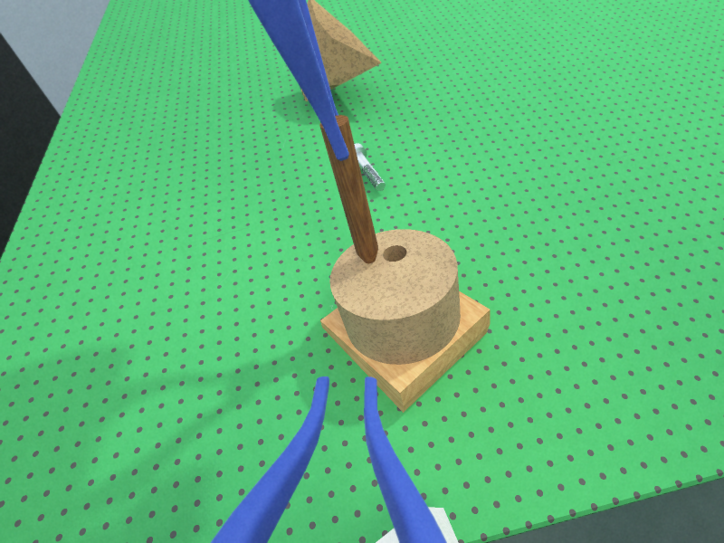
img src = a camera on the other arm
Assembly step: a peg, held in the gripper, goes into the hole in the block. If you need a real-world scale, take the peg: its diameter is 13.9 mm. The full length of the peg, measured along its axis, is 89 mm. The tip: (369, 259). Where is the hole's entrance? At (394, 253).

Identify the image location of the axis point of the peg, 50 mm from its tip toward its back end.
(351, 191)
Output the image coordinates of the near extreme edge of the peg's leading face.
(370, 263)
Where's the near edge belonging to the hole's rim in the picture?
(396, 261)
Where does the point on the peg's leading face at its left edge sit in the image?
(363, 260)
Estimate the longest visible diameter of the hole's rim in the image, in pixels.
24 px
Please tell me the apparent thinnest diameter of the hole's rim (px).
16 px
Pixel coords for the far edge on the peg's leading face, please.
(369, 255)
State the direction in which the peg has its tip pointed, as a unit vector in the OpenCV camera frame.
[0.20, 0.71, 0.67]
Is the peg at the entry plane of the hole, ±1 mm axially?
yes
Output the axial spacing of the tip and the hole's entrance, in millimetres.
0.1 mm
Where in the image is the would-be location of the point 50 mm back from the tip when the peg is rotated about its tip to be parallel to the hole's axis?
(351, 191)
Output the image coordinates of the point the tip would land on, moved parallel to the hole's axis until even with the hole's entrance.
(369, 259)
